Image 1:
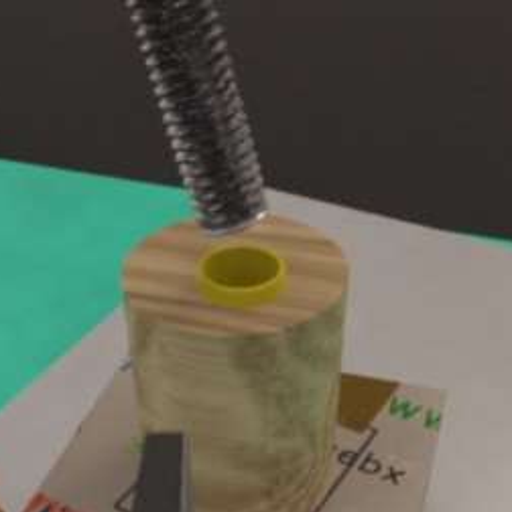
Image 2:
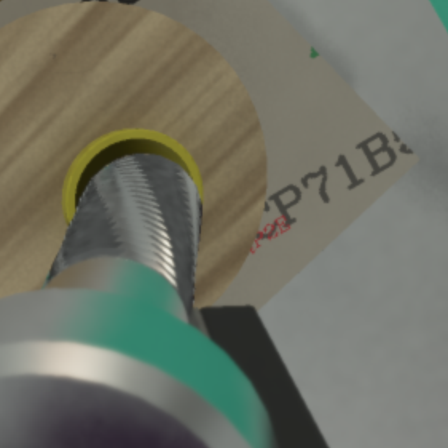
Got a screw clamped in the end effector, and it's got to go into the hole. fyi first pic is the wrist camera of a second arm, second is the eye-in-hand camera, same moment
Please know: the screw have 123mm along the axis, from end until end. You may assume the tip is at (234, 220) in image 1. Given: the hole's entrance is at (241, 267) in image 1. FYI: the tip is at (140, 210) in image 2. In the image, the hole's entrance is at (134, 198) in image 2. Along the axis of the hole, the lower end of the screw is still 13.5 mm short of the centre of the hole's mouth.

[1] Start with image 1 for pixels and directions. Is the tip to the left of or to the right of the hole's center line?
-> left
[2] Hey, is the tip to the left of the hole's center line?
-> yes
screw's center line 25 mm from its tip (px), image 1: (206, 124)
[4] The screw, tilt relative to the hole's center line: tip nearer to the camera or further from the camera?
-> nearer
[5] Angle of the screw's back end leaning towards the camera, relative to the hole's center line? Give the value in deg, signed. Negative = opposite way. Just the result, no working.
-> -8
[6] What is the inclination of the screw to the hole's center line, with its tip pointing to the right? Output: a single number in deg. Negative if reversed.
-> 15
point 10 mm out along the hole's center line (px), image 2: (145, 202)
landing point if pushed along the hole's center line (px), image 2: (126, 204)
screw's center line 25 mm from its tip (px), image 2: (130, 250)
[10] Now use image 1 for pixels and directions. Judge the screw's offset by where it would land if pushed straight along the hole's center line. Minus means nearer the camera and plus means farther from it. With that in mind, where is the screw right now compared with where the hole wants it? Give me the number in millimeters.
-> +1 mm
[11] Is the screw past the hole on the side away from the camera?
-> Yes
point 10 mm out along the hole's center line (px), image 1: (240, 233)
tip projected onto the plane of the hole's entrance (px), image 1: (235, 265)
